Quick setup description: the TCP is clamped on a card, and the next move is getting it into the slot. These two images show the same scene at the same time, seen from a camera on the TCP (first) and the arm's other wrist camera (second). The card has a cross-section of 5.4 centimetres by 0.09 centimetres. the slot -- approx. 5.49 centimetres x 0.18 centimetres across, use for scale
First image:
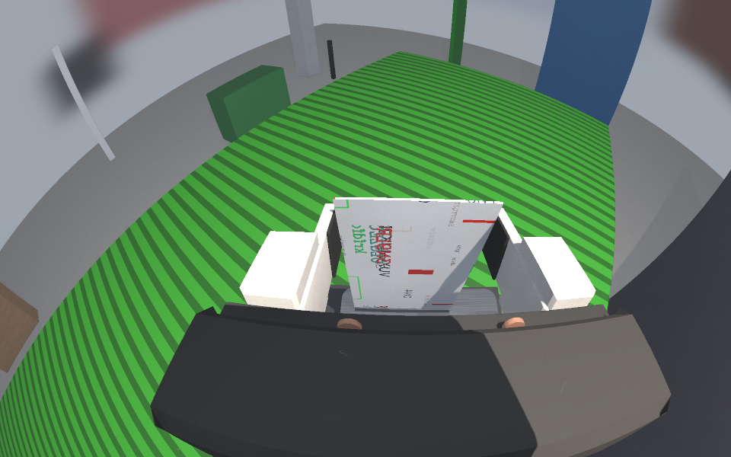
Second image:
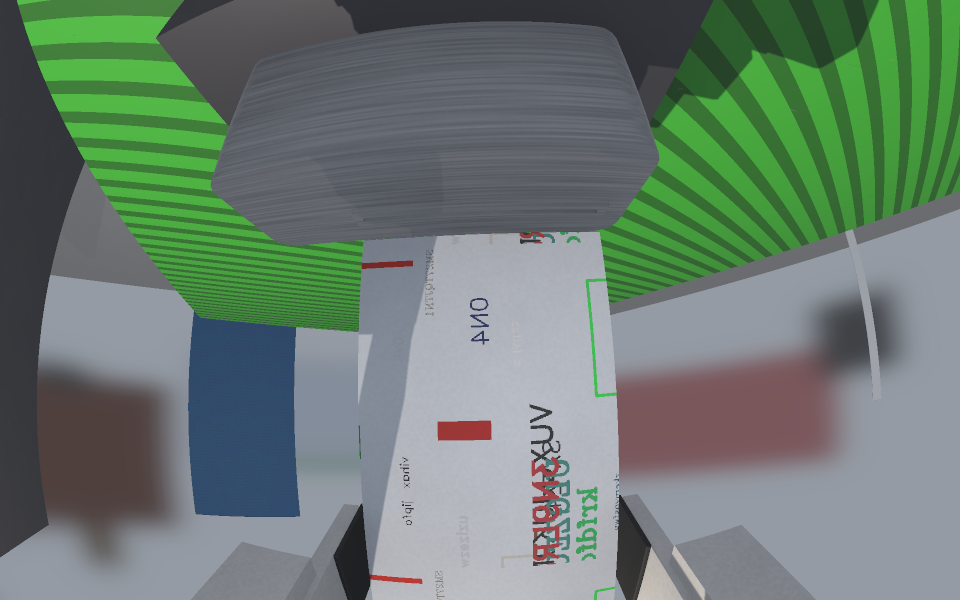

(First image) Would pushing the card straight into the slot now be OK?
Yes. It's lined up and straight, so guide it straight in.
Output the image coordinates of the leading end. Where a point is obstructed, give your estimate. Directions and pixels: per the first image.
(403, 307)
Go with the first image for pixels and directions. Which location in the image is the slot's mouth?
(402, 311)
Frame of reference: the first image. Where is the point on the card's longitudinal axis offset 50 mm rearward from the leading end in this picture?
(411, 261)
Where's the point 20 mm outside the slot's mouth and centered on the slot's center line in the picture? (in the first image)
(405, 297)
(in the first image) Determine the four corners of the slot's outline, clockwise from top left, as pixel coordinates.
(355, 308), (448, 309), (448, 312), (355, 311)
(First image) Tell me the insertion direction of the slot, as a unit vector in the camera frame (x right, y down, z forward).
[0.05, 0.62, 0.79]
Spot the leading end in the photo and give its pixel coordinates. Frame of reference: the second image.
(481, 234)
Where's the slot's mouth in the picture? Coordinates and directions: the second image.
(480, 213)
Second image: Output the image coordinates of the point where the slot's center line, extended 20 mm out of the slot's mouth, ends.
(483, 298)
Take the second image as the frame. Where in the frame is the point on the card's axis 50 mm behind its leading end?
(489, 467)
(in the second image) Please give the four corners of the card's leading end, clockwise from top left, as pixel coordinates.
(369, 239), (593, 231), (592, 232), (370, 240)
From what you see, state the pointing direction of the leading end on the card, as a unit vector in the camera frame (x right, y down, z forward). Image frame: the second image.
[-0.03, -0.97, 0.24]
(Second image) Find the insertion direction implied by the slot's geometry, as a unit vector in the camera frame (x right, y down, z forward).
[-0.03, -0.97, 0.24]
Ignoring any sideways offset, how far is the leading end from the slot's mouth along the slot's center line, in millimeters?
5.4 mm
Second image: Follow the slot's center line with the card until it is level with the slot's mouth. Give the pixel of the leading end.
(480, 212)
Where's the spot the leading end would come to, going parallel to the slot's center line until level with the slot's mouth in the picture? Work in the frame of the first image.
(402, 311)
